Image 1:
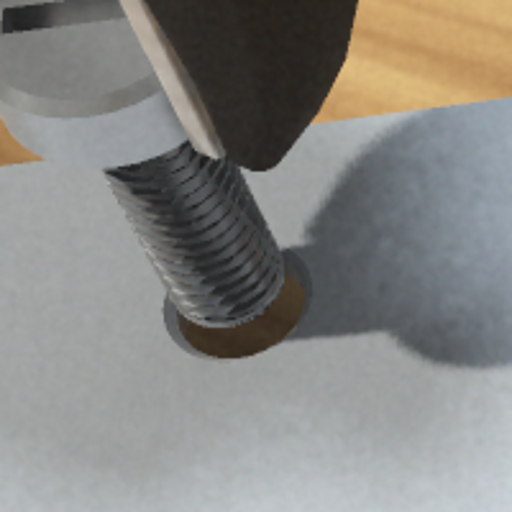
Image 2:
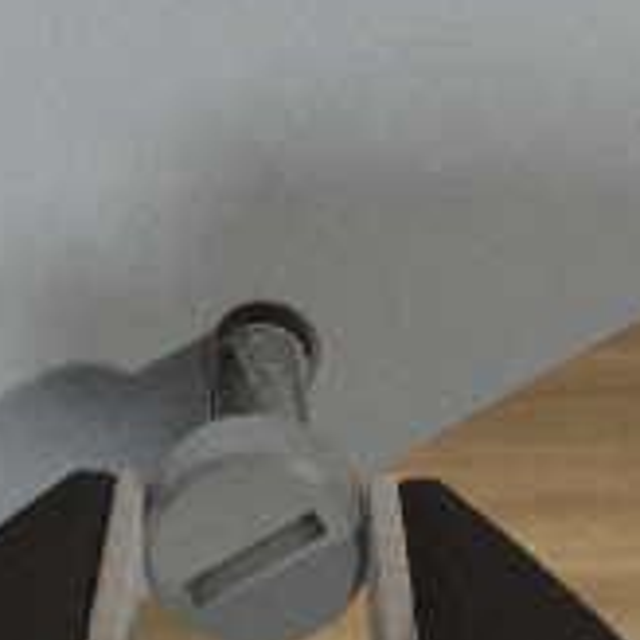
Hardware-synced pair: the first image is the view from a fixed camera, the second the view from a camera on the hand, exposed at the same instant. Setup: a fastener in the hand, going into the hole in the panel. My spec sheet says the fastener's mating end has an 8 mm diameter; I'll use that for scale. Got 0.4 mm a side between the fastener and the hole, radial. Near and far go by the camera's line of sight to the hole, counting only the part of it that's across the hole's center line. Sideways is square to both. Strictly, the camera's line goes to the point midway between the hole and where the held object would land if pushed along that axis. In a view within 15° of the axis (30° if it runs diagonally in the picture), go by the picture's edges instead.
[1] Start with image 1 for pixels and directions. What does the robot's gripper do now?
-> It's lined up and straight, so push it straight in.

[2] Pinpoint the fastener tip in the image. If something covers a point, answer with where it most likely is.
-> [229, 282]

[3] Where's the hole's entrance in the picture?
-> [237, 299]

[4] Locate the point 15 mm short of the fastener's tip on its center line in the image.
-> [161, 150]

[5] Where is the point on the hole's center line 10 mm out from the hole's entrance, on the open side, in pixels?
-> [193, 214]

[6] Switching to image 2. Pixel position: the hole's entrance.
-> [260, 354]

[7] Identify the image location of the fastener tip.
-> [260, 364]

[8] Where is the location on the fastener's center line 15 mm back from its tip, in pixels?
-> [258, 453]

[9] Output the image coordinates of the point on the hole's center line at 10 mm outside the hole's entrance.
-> [259, 409]

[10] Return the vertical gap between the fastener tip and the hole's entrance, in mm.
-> 1.9 mm

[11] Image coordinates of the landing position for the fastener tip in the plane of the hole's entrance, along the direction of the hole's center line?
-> [261, 354]

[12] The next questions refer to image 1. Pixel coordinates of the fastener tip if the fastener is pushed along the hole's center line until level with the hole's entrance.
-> [237, 298]

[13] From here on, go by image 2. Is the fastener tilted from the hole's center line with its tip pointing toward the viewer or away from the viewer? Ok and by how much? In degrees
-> 0 deg
